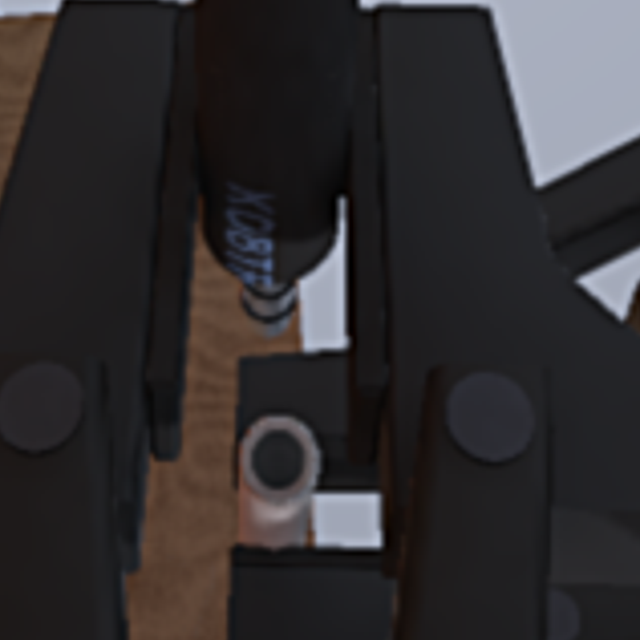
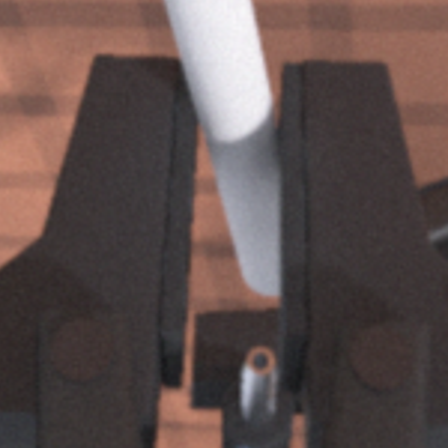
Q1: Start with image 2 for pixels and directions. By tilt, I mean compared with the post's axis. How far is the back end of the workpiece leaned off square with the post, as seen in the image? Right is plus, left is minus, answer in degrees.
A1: -10°

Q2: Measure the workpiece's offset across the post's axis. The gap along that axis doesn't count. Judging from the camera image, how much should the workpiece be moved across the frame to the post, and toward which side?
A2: 0.8 mm toward the left

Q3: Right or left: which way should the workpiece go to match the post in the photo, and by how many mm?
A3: Left, 0.8 mm

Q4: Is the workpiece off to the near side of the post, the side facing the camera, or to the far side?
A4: near
